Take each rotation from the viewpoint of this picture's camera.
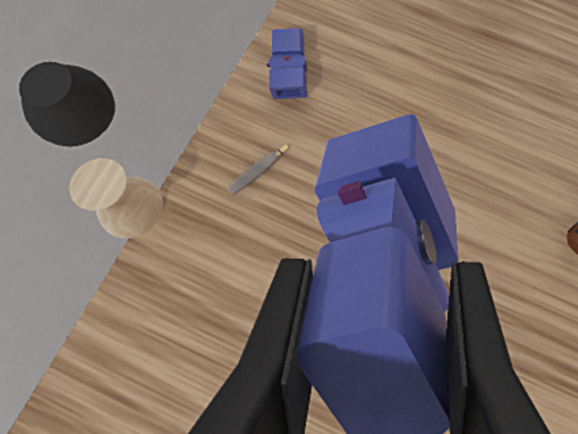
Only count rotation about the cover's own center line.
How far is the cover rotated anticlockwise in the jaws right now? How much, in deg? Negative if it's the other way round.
22.0
